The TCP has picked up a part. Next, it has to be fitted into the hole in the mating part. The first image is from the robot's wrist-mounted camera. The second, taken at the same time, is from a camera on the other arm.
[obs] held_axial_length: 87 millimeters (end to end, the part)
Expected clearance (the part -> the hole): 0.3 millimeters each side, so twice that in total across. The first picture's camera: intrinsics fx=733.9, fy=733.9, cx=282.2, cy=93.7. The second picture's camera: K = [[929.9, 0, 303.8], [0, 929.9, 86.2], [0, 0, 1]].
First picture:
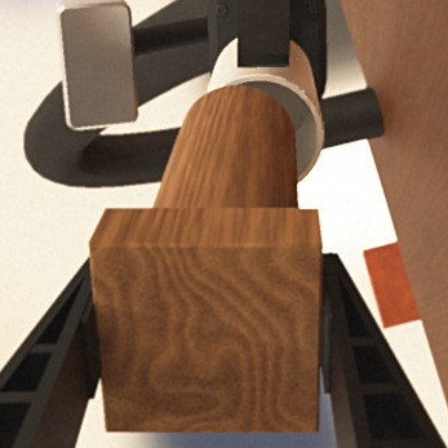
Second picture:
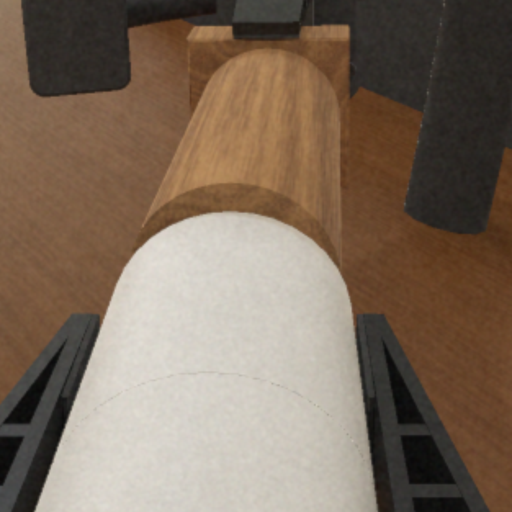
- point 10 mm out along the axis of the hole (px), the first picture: x=259, y=149
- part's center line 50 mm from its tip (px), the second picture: x=261, y=156
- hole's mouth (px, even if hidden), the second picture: x=232, y=320
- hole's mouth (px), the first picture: x=259, y=136
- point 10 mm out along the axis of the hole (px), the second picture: x=235, y=287
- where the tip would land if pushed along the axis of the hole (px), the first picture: x=238, y=138
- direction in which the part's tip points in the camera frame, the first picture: [-0.01, -0.31, 0.95]
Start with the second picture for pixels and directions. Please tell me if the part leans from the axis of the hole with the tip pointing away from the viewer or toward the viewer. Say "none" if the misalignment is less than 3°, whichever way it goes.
none
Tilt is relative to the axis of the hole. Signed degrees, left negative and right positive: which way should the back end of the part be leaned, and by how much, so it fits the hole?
-3°
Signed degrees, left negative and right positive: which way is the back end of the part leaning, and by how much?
+3°
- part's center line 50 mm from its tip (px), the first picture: x=225, y=229
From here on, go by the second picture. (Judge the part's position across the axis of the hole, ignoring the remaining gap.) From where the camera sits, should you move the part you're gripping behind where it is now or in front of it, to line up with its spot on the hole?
Behind
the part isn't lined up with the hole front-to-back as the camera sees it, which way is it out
forward, toward the camera
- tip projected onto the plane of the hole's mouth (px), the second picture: x=234, y=284
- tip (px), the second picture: x=234, y=281
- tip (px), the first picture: x=237, y=139
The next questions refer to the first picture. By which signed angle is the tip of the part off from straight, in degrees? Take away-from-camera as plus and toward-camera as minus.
-3°
